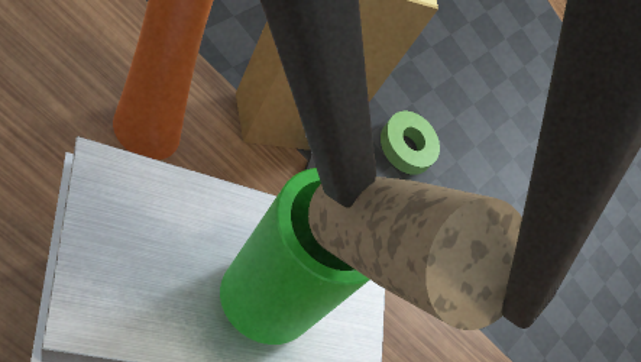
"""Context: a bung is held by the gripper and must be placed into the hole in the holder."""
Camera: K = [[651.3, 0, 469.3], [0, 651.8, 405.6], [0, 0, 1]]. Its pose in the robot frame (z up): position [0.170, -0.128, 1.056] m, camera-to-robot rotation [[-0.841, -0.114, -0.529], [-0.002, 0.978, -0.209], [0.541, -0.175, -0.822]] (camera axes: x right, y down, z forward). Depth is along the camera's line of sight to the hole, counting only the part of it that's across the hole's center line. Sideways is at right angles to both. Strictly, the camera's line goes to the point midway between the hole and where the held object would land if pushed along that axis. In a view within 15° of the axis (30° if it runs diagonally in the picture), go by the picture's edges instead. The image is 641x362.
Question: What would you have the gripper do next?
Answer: Tilt the bung's rear end 26° to the left and 21° further from the camera, pivoting on its tip. Shift the bung 1.1 mm further from the camera. Then slide it straight in.

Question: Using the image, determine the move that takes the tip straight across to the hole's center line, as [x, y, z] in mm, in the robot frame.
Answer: [-0.8, -0.8, 0.0]

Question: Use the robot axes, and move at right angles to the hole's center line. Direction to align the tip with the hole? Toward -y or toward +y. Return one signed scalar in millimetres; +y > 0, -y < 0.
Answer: -0.8

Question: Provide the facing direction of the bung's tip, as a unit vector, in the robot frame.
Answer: [0.18, -0.52, -0.83]

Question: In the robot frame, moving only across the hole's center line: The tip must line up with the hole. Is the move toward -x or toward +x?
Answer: -x

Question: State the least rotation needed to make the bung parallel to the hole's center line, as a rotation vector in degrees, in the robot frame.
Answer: [32, 11, 0]
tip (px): (345, 214)
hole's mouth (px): (337, 225)
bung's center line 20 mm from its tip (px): (399, 235)
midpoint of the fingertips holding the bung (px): (436, 245)
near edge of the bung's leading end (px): (315, 238)
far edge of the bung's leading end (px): (375, 192)
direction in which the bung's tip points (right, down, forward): [-0.60, -0.38, 0.70]
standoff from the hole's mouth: 6.2 mm
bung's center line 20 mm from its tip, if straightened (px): (390, 166)
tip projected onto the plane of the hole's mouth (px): (333, 227)
